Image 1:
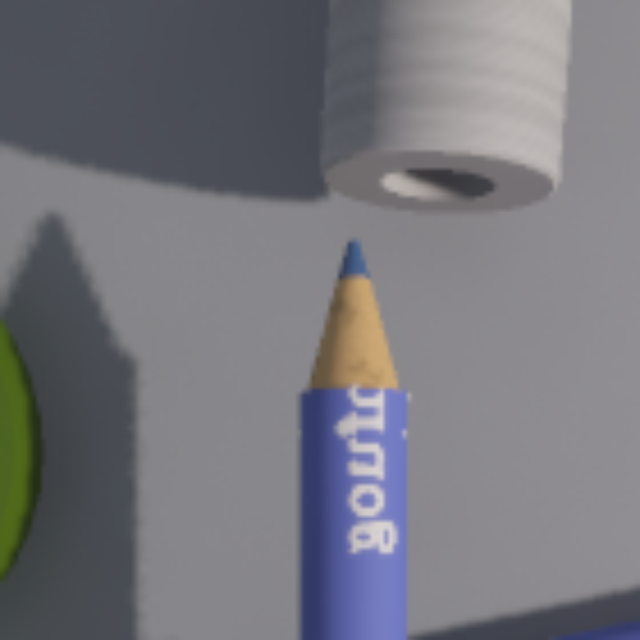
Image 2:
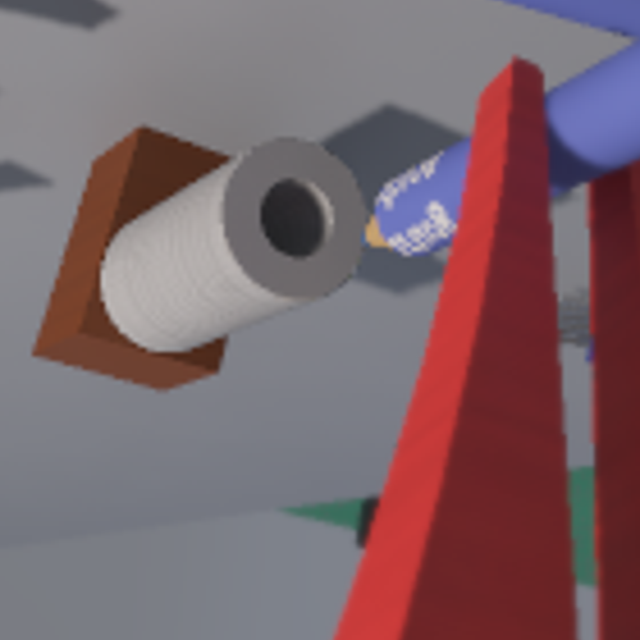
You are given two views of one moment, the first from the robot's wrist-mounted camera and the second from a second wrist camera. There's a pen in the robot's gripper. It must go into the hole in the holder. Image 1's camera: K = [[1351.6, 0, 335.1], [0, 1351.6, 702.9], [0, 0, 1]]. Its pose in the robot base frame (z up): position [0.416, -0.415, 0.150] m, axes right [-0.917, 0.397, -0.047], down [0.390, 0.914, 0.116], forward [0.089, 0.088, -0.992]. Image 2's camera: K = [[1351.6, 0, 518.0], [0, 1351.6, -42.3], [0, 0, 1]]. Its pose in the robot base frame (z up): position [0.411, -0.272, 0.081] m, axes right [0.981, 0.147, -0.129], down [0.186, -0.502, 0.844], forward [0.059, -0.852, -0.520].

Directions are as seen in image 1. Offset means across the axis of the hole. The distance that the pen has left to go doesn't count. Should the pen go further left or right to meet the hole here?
right
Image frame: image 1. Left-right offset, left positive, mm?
7.3 mm
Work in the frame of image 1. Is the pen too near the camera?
Yes
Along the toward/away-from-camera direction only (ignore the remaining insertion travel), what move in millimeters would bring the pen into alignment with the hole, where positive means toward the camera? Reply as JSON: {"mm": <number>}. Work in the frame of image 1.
{"mm": -2.0}
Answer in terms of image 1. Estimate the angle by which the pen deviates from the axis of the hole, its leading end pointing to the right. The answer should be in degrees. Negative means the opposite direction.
-3.3
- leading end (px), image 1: (353, 241)
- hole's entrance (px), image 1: (438, 185)
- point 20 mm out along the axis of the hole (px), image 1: (423, 409)
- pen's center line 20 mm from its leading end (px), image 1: (353, 466)
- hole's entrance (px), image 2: (297, 217)
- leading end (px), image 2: (364, 240)
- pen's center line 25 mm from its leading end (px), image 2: (459, 191)
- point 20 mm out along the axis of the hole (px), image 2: (373, 179)
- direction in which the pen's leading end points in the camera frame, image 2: [-0.52, 0.38, 0.76]
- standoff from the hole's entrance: 5.8 mm
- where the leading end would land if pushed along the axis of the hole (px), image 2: (342, 249)
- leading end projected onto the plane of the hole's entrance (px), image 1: (357, 174)
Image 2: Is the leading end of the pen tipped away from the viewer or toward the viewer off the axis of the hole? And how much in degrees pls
2.8° away
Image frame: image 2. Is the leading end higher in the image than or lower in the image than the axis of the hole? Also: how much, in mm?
6.3 mm lower
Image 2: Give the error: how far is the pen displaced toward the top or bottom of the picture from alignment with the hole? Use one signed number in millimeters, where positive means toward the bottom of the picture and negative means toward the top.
+6.3 mm
